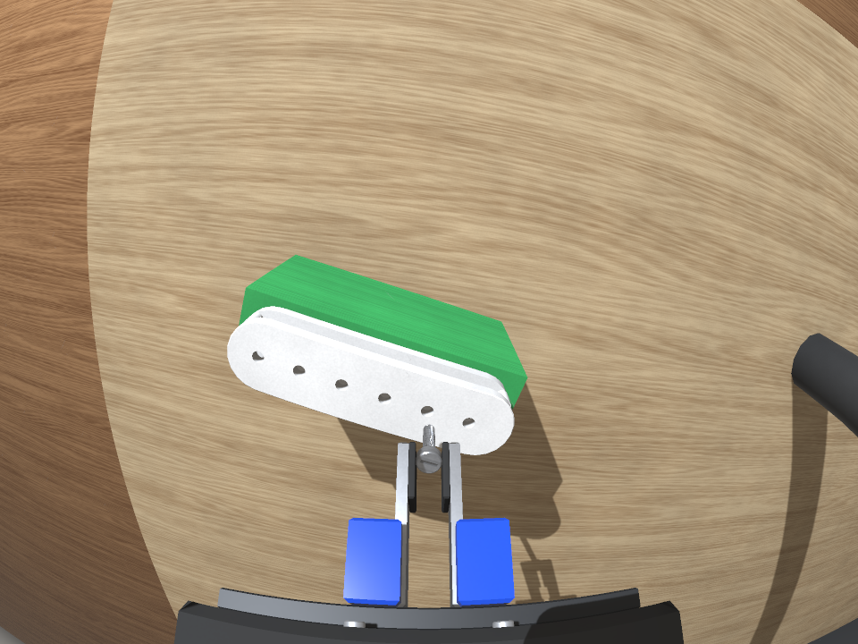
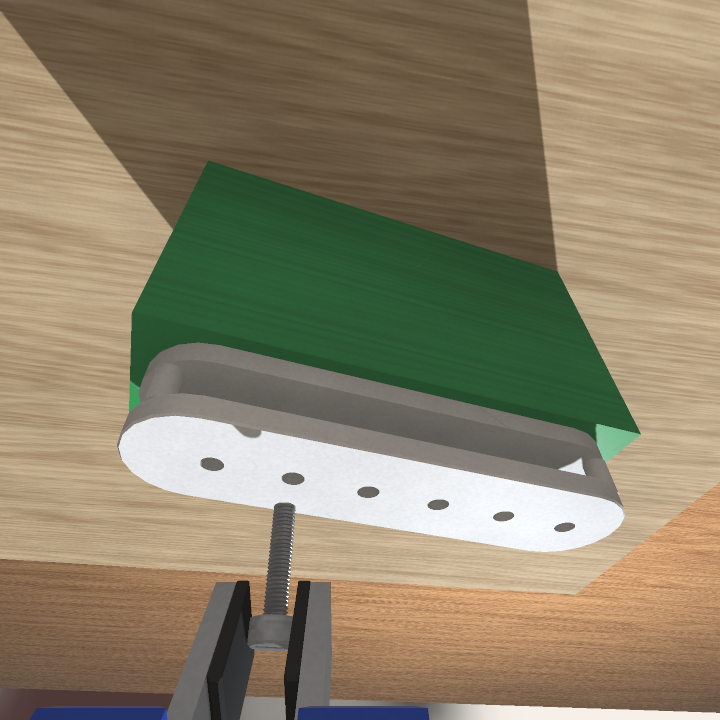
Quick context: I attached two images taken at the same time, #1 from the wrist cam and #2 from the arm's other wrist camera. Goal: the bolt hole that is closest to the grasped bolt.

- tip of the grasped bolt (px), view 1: (429, 429)
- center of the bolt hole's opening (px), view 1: (427, 411)
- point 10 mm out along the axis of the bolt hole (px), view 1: (427, 427)
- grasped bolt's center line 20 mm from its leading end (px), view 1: (429, 459)
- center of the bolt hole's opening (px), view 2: (293, 478)
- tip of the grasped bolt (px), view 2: (284, 506)
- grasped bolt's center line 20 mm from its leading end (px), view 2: (273, 631)
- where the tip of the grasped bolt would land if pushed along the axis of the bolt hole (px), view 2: (288, 471)
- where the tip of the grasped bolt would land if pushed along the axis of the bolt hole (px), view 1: (429, 418)

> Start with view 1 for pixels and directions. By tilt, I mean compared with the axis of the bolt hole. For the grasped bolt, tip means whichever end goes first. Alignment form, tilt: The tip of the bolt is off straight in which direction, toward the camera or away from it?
The tip is off straight by 7° away from the camera.

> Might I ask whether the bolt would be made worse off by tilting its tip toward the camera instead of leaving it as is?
No

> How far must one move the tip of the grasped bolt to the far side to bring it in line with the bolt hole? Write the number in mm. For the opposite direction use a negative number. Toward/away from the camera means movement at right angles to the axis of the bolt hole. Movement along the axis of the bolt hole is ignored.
-2.7

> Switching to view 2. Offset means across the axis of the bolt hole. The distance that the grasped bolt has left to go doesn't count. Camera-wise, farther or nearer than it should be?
Nearer

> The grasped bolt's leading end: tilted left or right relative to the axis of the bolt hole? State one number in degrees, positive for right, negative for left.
-1
